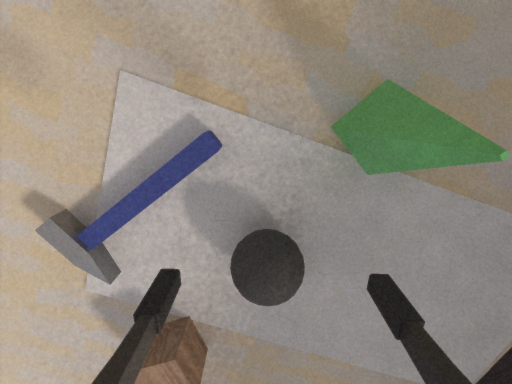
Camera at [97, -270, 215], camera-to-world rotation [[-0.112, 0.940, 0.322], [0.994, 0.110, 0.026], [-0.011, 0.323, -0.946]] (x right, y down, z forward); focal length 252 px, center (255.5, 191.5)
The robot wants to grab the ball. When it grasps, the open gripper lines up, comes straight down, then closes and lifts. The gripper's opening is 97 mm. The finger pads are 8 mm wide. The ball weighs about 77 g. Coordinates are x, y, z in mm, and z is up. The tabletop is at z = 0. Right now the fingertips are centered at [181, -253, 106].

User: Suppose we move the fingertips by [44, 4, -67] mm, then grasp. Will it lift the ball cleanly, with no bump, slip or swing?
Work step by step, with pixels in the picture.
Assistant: Open fingertips: [208, 270] and [326, 273]
Their height above the table: 39 mm
Way in: clear.
The fingers overlap it by 24 mm from their tips.
Width at the pads: 60 mm
Once gripped, the pads press on it about 10° from head-on.
Weight: about 77 g
Center of mass: [267, 266], 0 mm horizontally from the middle of where it's gripped
The pads can hold that.
Answer: Yes.

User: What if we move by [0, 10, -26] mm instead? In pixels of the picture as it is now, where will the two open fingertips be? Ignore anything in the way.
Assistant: [209, 251] and [365, 255]

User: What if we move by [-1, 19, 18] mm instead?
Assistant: [212, 305] and [425, 310]
